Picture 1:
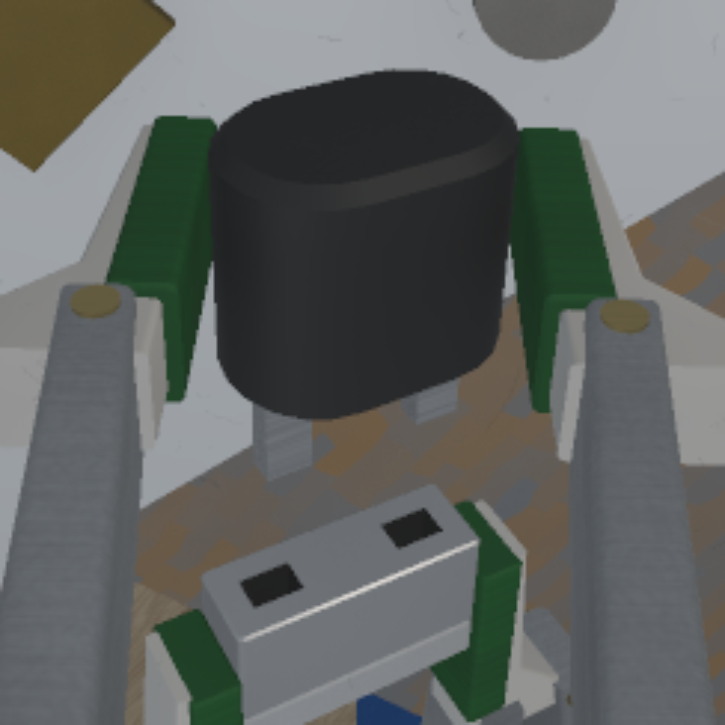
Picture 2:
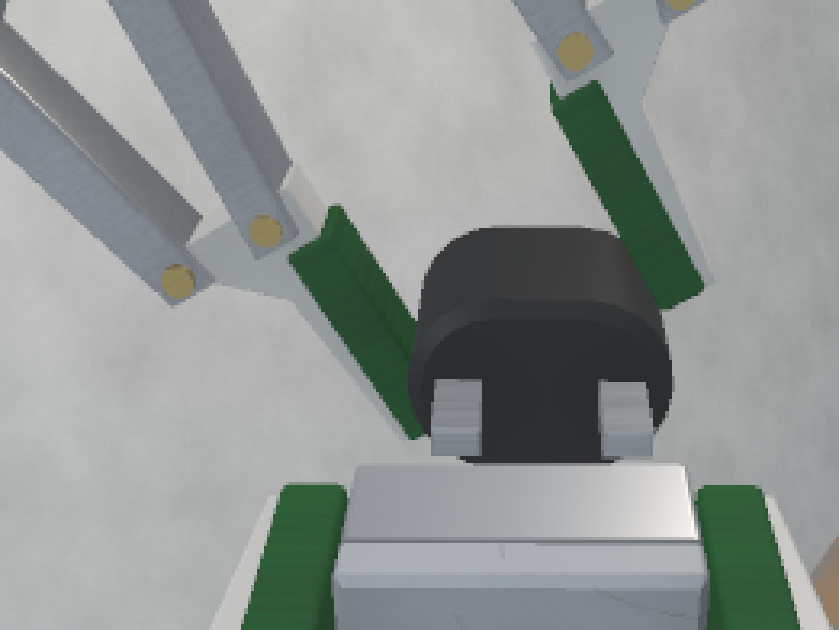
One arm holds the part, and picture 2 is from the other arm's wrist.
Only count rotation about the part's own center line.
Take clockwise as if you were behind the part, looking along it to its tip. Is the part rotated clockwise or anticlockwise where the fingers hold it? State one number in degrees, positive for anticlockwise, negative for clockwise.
30.1
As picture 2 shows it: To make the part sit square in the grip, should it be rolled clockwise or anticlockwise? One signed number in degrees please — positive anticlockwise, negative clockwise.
30.1
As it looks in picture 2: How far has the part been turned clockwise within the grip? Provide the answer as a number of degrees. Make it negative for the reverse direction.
30.1
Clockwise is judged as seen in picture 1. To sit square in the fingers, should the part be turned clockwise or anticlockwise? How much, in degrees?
30.1° clockwise
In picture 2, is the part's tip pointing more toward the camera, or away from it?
Toward
